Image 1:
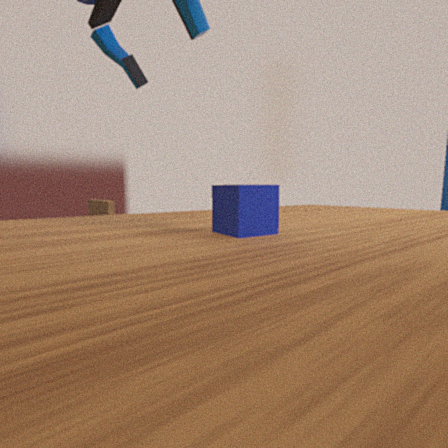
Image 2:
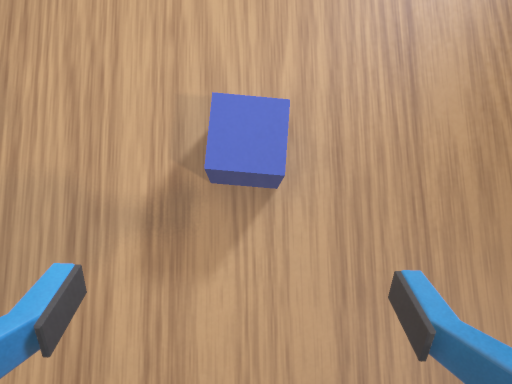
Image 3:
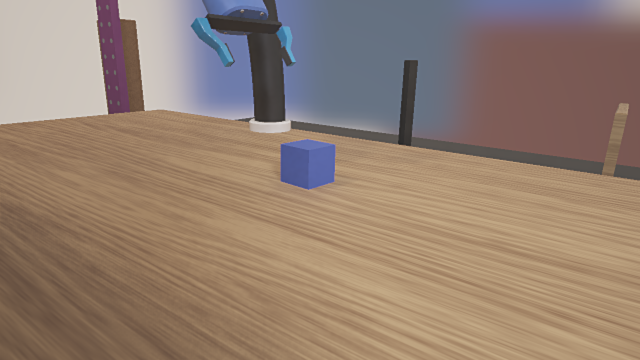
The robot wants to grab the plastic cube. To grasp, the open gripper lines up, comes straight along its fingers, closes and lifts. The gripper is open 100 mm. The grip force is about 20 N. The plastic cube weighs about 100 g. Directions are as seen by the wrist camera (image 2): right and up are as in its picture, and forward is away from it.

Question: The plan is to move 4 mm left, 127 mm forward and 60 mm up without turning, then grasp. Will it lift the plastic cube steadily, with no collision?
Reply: Yes
